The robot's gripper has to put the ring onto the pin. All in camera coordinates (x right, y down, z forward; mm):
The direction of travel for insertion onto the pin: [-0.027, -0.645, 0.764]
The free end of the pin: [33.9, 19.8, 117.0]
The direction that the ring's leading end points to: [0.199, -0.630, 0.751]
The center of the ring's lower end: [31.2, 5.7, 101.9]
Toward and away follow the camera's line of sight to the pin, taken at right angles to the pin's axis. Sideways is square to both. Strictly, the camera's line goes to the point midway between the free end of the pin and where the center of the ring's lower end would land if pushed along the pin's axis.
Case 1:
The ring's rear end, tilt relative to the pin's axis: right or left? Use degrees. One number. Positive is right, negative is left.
-11.9

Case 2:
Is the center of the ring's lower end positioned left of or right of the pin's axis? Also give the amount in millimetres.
6 mm right

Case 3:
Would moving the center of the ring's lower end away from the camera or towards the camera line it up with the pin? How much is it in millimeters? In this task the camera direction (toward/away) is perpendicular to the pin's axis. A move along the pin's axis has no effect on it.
20 mm away

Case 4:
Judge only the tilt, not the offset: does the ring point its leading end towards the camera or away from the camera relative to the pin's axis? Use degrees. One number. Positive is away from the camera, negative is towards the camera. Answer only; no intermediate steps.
5.4
